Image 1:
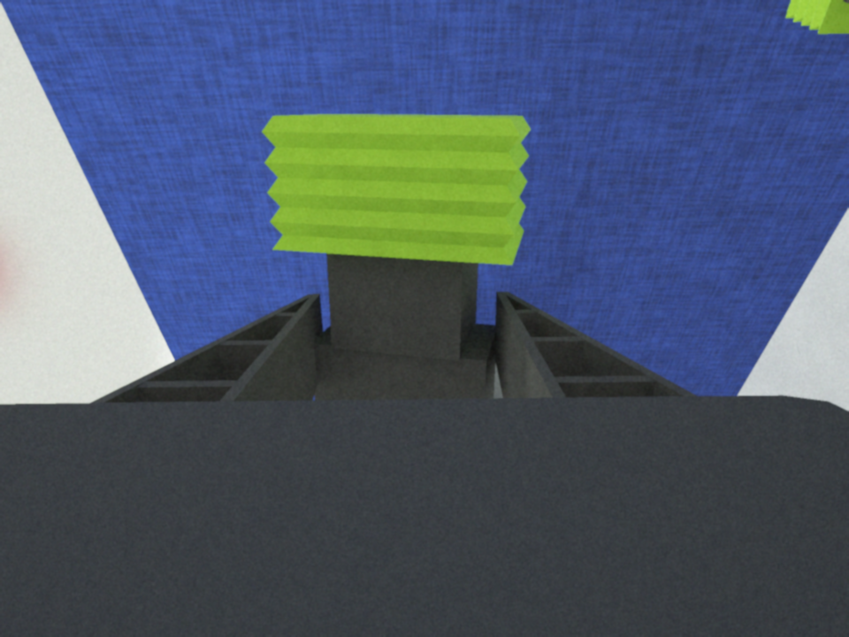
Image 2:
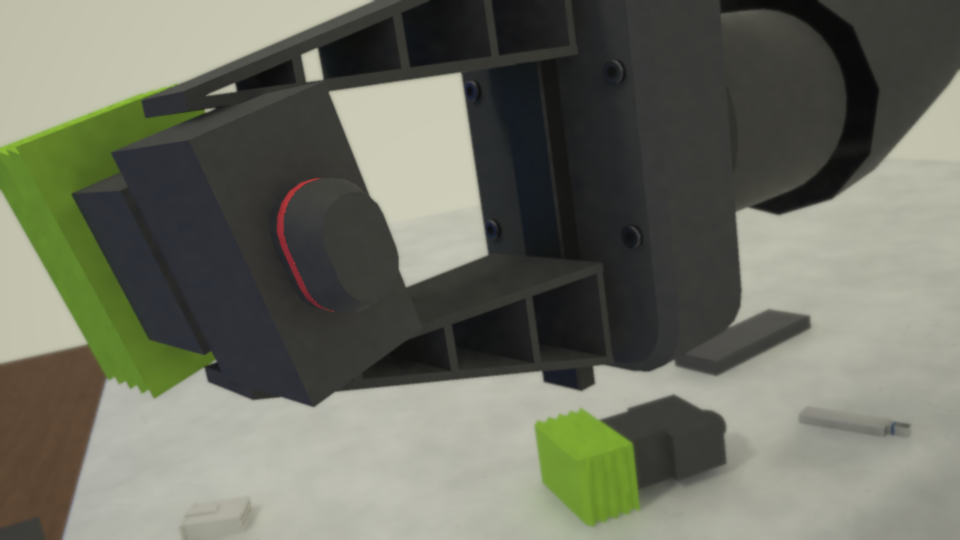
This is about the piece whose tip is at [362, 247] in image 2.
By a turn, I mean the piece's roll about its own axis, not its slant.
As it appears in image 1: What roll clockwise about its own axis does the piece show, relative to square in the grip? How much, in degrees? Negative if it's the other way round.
+13
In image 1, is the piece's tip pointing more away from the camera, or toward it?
Away
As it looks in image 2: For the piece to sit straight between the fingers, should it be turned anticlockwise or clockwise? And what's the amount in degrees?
13° clockwise
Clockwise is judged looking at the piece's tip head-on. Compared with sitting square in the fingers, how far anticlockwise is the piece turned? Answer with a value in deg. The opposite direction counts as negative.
+13
